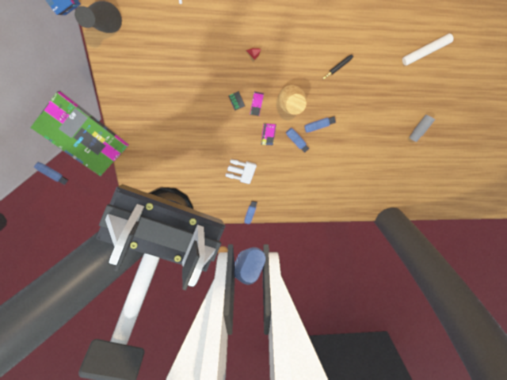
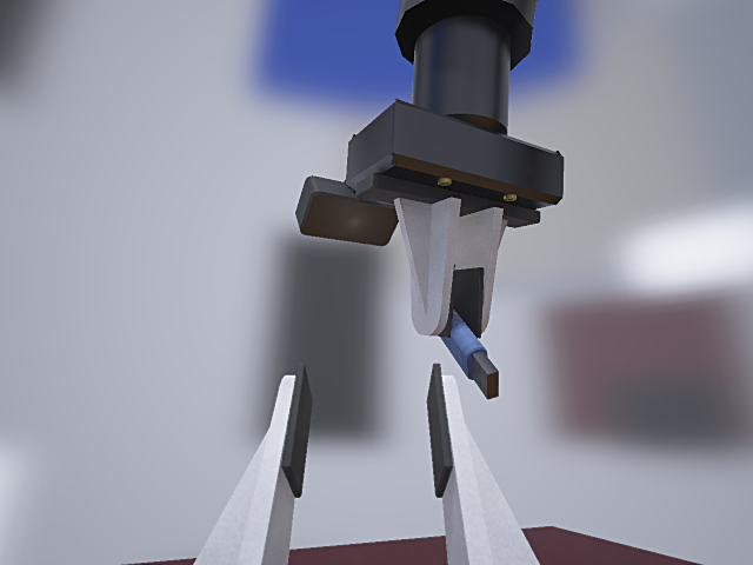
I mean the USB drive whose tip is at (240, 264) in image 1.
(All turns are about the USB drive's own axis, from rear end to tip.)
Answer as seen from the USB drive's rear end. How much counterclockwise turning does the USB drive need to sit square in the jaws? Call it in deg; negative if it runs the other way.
25

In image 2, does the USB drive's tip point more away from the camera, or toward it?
Toward

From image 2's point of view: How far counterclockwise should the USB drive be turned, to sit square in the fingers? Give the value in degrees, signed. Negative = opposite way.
-25

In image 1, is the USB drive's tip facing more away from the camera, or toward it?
Away
